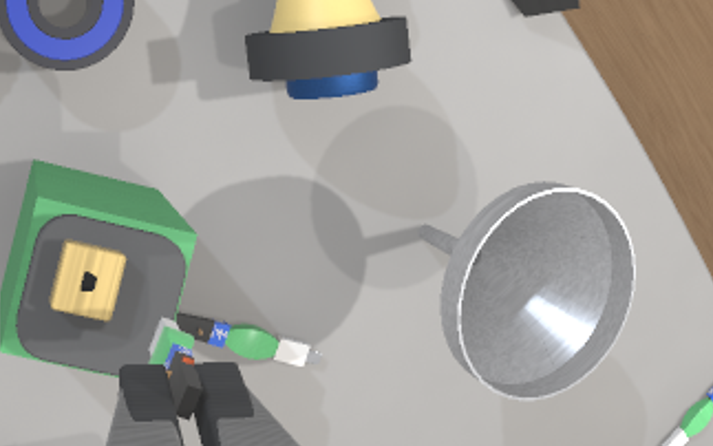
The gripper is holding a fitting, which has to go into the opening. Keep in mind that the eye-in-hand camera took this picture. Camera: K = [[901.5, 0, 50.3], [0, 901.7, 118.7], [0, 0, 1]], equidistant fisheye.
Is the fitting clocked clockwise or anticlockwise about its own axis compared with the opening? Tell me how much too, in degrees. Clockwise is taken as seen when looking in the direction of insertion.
Unclear from this view: probably between 22 degrees clockwise and 6 degrees anticlockwise. I'd look again from closer, or from another side.

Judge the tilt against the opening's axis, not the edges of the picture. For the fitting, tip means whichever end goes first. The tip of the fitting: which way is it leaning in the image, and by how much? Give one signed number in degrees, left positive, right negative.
-6°

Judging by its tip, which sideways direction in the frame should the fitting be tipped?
Left

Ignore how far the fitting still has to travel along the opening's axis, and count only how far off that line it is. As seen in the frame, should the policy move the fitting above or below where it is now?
Above

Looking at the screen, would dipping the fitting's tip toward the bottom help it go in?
No

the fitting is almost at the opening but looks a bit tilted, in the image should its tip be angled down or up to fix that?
its tip should be angled up.
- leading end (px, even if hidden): x=160, y=330
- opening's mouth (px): x=88, y=282
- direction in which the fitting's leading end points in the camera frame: [0.05, 0.04, 1.00]

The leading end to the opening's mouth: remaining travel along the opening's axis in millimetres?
Can't tell exactly from nearly end-on: about 0 to 20 mm. A side view would settle it.
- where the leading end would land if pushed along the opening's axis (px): x=154, y=323
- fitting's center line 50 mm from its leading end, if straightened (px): x=215, y=398
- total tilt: 7 degrees
